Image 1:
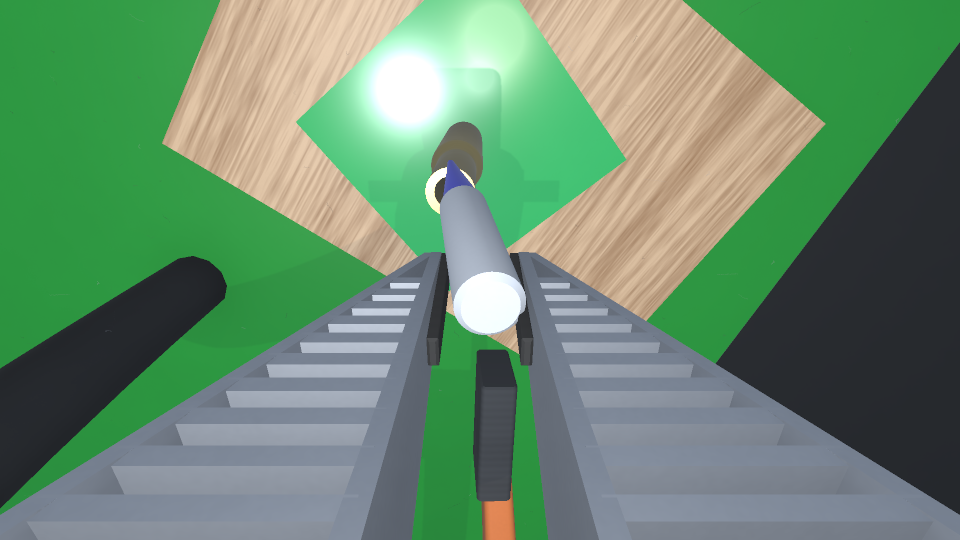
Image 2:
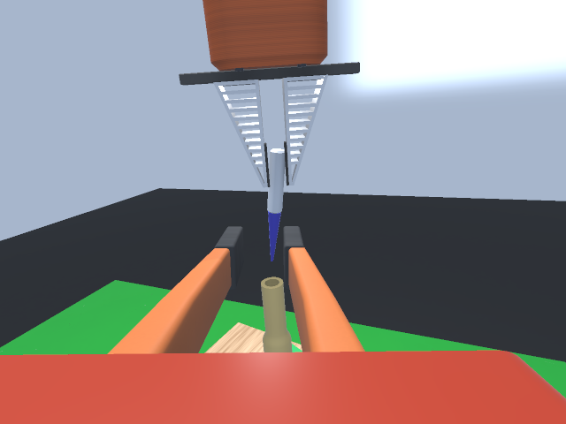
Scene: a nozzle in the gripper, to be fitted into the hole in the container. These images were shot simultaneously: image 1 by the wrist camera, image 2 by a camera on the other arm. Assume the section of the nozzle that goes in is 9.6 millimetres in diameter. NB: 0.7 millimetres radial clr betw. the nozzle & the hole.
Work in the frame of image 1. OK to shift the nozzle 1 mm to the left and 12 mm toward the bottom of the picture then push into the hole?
Not yet. Swing the nozzle's tail end 7 deg to the left and 5 deg toward the top of the picture, pivoting on its tip. Then make that move, and push it straight in.
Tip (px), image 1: (450, 162)
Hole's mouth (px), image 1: (450, 192)
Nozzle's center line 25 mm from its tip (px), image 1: (457, 186)
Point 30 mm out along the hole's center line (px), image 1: (444, 216)
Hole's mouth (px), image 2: (272, 282)
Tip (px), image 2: (271, 260)
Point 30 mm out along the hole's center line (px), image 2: (268, 245)
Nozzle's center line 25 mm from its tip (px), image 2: (273, 231)
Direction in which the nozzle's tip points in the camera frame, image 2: [-0.06, 0.93, 0.37]
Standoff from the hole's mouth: 12 mm
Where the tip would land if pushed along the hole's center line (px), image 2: (273, 274)
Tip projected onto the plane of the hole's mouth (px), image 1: (452, 156)
